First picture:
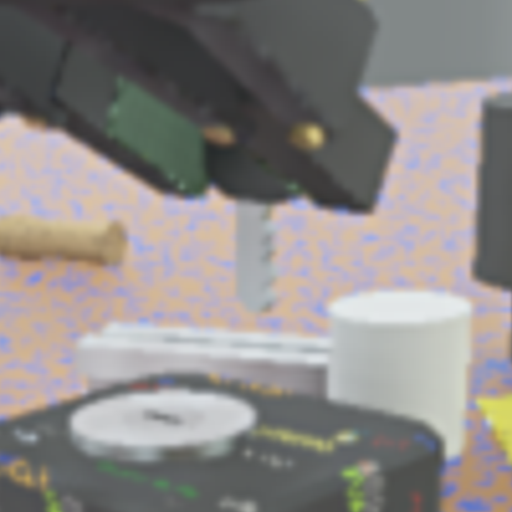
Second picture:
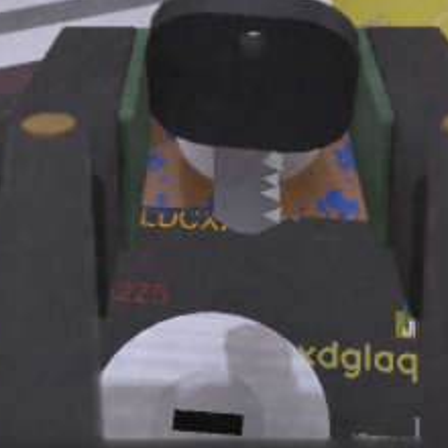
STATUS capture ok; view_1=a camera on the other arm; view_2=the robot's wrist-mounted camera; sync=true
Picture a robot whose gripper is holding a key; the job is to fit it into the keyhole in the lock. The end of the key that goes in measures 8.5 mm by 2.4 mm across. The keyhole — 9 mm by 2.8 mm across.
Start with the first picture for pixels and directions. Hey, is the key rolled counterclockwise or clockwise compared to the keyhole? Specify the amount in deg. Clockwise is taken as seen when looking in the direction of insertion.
1 deg clockwise
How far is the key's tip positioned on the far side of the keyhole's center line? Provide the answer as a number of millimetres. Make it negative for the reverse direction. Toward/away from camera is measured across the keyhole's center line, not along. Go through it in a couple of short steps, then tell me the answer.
The first picture: tip at [257, 312], keyhole at [162, 417]
The second picture: tip at [247, 225], keyhole at [208, 422]
Let g be the gap along the axis, d the offset away from the first picture's camera, and s the offset to the right in the first picture
s ≈ 16.5 mm
In the first picture it looks 17.6 mm out along the axis: 0.96 g + 0.29 d - 0.01 s = 17.6
In the second picture it looks 24.1 mm out along the axis: 0.41 g + 0.73 d + 0.54 s = 24.1
Solving: g = 14.7 mm, d = 12.5 mm
So: +12.5
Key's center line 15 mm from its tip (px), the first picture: [258, 224]
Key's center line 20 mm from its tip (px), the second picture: [250, 131]
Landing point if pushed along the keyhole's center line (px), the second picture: [245, 283]
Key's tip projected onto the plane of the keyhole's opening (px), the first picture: [257, 394]
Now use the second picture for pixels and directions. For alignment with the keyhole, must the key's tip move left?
Yes
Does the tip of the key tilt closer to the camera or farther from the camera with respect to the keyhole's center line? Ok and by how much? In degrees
1 deg closer
